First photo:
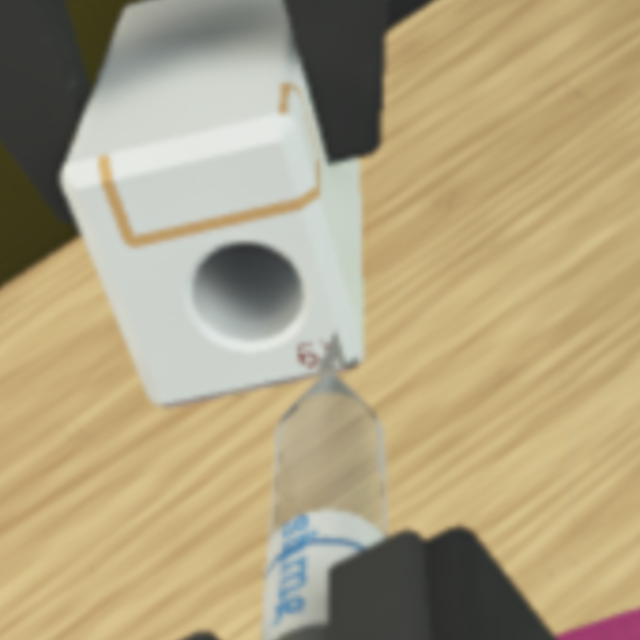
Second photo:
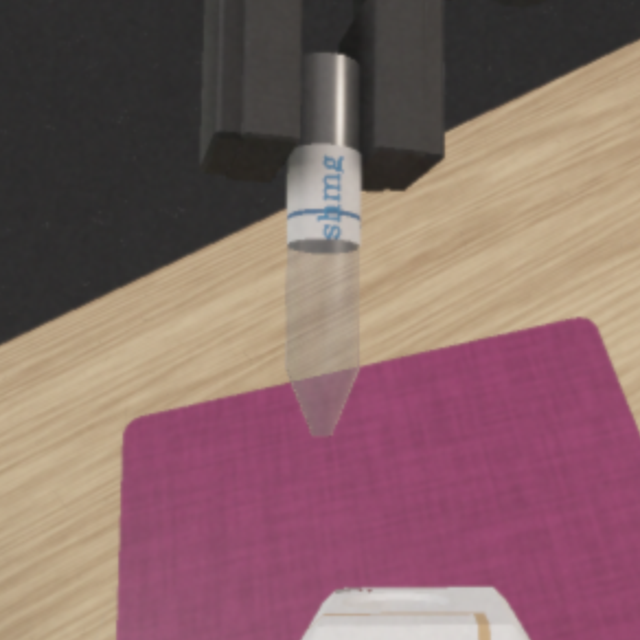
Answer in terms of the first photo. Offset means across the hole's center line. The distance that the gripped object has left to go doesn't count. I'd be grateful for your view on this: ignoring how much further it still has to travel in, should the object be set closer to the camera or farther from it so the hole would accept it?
farther
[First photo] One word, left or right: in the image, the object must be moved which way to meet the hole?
left
